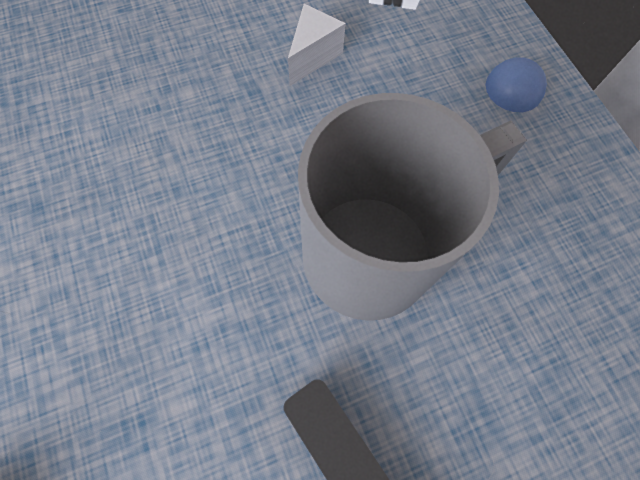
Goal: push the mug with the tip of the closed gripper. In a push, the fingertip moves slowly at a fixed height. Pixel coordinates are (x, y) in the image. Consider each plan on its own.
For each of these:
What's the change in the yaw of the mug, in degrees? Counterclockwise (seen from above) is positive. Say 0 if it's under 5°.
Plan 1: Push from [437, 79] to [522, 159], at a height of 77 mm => -19
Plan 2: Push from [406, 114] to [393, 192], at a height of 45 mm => 0
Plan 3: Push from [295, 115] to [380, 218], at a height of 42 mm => 0
